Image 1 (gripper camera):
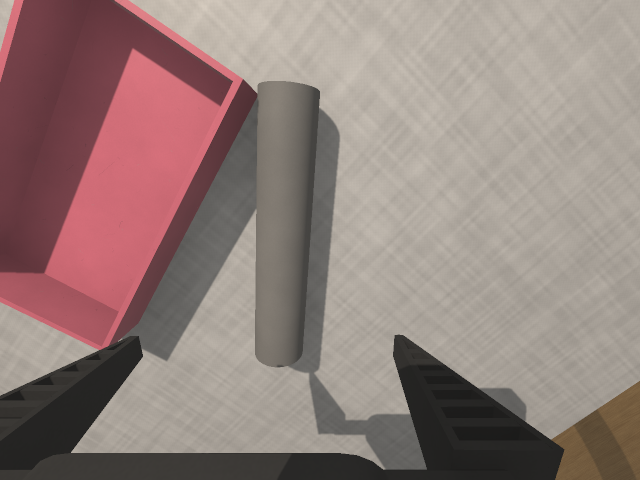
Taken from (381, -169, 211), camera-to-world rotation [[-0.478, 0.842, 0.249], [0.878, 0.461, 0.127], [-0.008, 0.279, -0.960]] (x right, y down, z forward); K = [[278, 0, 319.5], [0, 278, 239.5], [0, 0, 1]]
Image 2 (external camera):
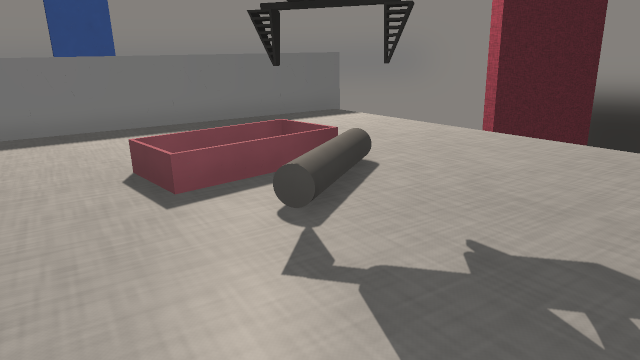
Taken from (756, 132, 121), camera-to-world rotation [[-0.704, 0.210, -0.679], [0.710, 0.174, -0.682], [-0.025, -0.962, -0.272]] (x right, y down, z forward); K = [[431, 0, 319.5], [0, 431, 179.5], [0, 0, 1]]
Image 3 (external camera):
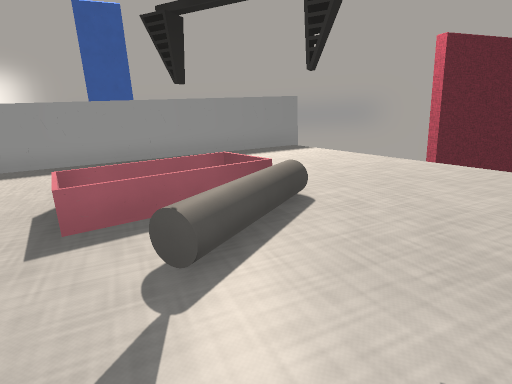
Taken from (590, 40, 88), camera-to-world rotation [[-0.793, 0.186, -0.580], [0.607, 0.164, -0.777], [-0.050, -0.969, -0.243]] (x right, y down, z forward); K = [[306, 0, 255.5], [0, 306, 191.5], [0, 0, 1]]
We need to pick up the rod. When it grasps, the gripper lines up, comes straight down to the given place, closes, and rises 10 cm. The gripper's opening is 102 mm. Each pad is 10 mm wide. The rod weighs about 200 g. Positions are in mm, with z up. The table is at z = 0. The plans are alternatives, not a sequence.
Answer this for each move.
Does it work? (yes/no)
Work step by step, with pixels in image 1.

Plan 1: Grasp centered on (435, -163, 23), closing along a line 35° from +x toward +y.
Open fingertips: (281, 157) and (302, 298)
Their height above the table: 23 mm
Way in: a finger hits the rod at (282, 151).
Answer: no

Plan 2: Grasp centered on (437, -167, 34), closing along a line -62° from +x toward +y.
Open fingertips: (207, 237) and (361, 238)
Their height above the table: 34 mm
Way in: clear.
The fingers overlap it by 4 mm from their tips.
They meet a corner or a slope.
That's too steep for friction to hold.
Answer: no

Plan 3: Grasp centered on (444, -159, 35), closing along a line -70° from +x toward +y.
Open fingertips: (213, 242) and (365, 263)
Their height above the table: 35 mm
Way in: clear.
The fingers overlap it by 4 mm from their tips.
They meet a corner or a slope.
That's too steep for friction to hold.
Answer: no

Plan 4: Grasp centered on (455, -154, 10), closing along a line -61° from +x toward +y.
Open fingertips: (226, 257) and (359, 256)
Their height above the table: 10 mm
Way in: clear.
The fingers overlap it by 28 mm from their tips.
Width at the pads: 38 mm
Once gripped, the pads press on it head-on.
Weight: about 200 g
Center of mass: (283, 237), 19 mm horizontally from the middle of where it's gripped
The pads can hold that.
Answer: yes

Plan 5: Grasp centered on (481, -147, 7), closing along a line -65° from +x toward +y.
Open fingertips: (222, 282) and (349, 290)
Their height above the table: 7 mm
Way in: clear.
The fingers overlap it by 32 mm from their tips.
Width at the pads: 37 mm
Once gripped, the pads press on it head-on.
Weight: about 200 g
Center of mass: (283, 237), 45 mm horizontally from the middle of where it's gripped
The pads can hold that.
Answer: yes
